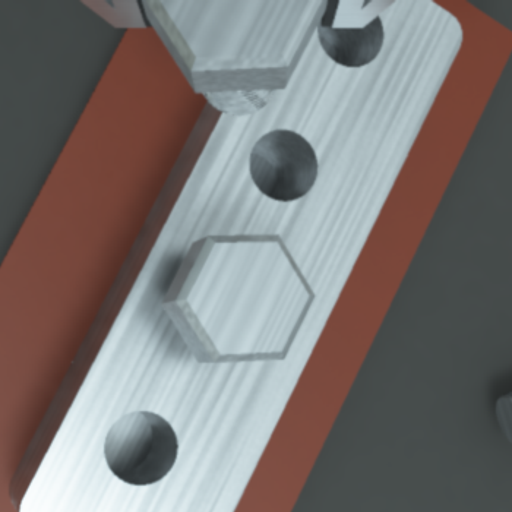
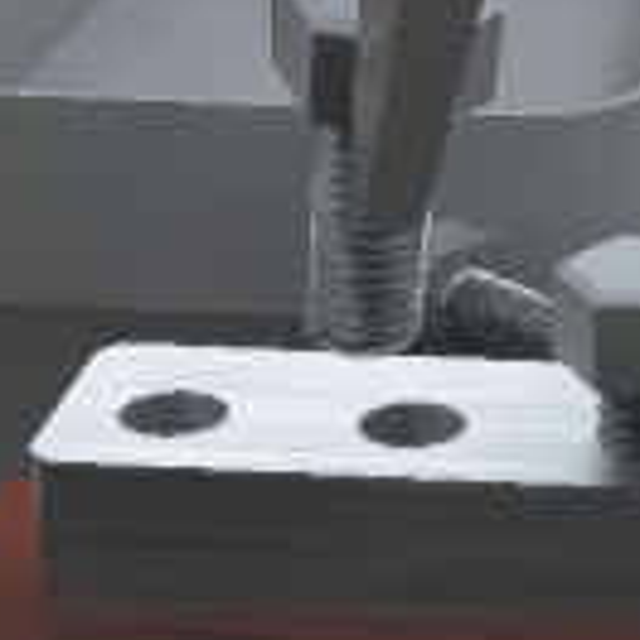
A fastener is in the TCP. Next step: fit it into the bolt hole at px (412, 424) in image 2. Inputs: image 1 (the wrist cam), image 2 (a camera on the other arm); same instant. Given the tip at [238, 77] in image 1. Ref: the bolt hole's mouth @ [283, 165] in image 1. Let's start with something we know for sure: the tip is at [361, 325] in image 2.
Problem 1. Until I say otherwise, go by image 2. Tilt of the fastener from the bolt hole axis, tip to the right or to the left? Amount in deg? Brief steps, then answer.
Tip at [361, 325]
10 mm back along its center line: [368, 249]
If it were straight, that would be at [360, 236]
The difference has a component of 8.5 px to the right
At about 10.02 px/mm, that's 8.5 / 10.02 = 0.8 mm
Its rear end leans asin(0.8 / 10) = 5° that way, so its tip points to the left
=> 5 deg left
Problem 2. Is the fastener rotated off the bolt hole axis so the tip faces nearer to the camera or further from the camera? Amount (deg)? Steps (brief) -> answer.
If it were straight, the fastener would be seen about 67° from end-on
It's seen about 52° from end-on
Its rear end leans 67 - 52 = 15° nearer to the camera, so its tip points further from the camera
=> 15 deg further
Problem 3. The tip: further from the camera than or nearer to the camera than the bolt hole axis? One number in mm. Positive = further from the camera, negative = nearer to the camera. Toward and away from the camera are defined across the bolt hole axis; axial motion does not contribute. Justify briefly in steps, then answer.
Image 2: tip at [361, 325], bolt hole at [412, 424]
Image 1: tip at [238, 77], bolt hole at [283, 165]
Let g be the gap along the axis, d the offset away from image 2's camera, and s the offset to the right in image 2
s ≈ -5.1 mm
In image 2 it looks 10.4 mm out along the axis: 0.91 g + 0.42 d = 10.4
In image 1 it looks -14.6 mm across the axis (down is positive): 0.72 d + 0.69 s = -14.6
Solving: g = 18.5 mm, d = -15.4 mm
=> -15.4
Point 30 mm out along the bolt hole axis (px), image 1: [349, 130]
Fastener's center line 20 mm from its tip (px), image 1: [237, 38]
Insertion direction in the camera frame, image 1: [-0.28, 0.00, 0.96]
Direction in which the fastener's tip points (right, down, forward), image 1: [0.00, 0.00, 1.00]
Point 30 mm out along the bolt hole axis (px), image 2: [408, 172]
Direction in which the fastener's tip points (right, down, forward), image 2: [-0.18, 0.81, 0.56]
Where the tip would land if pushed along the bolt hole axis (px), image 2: [365, 486]
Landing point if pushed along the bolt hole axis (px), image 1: [208, 105]
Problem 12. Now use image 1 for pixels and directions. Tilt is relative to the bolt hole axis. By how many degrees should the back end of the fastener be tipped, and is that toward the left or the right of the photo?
16°, toward the right.
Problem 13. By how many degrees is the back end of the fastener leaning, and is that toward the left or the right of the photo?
16°, toward the left.
